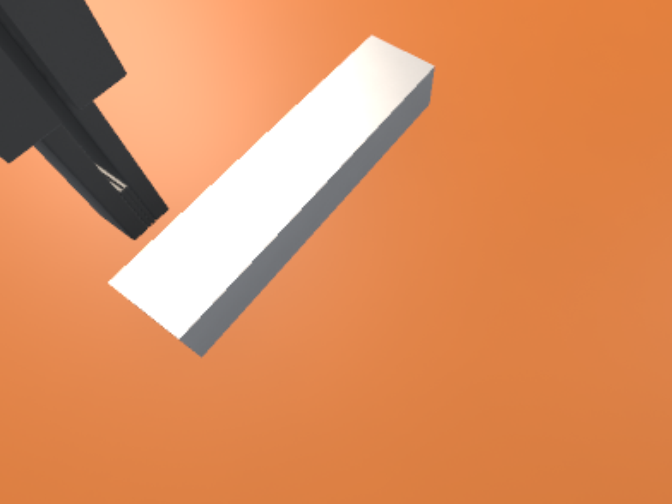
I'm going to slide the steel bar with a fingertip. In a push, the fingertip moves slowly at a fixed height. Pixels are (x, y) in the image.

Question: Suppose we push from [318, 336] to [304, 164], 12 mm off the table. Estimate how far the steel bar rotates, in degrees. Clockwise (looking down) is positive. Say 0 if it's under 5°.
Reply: 0
